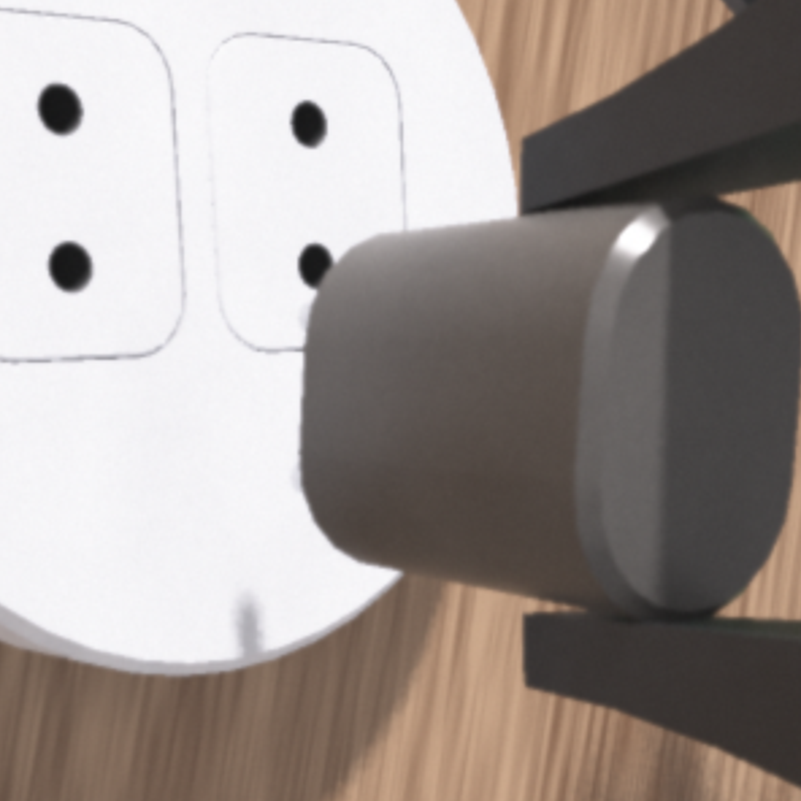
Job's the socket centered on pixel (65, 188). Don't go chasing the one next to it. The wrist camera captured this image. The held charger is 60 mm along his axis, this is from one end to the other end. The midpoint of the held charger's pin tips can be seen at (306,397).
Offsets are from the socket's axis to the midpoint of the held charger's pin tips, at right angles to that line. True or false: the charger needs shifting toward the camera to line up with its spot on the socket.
True
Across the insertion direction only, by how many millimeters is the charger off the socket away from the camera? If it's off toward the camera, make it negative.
+16 mm
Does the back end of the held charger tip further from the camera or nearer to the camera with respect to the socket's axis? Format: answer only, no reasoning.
Nearer
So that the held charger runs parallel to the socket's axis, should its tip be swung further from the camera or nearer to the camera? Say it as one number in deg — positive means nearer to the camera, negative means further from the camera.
+4
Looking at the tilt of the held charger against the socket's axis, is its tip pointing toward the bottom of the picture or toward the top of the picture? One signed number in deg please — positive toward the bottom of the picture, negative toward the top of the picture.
-3
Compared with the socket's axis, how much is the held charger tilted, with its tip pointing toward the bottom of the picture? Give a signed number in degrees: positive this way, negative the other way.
-3
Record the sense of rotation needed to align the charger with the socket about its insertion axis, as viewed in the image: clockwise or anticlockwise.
anticlockwise
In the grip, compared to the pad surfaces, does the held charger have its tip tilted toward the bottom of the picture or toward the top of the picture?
Up
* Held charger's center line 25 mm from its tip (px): (440,403)
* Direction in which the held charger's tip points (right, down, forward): [-0.48, -0.11, 0.87]
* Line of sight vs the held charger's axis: 34°
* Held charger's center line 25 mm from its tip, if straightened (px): (453,389)
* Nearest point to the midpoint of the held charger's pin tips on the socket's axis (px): (151,160)
